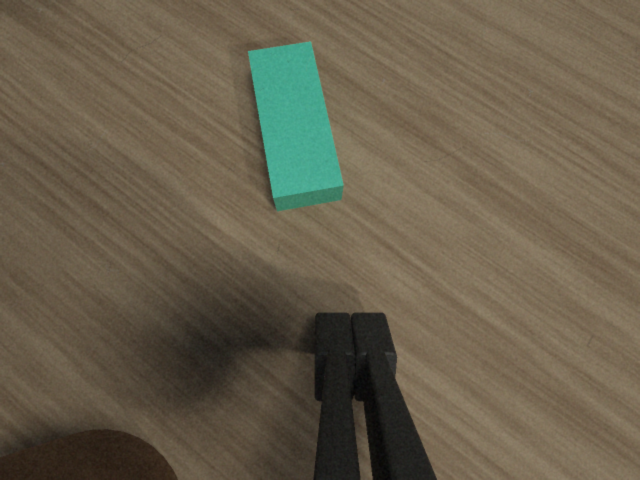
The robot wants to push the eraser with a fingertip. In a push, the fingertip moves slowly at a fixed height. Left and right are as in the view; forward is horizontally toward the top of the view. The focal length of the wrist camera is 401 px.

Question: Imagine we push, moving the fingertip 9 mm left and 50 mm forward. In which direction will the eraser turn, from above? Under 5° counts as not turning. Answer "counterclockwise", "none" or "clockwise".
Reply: none
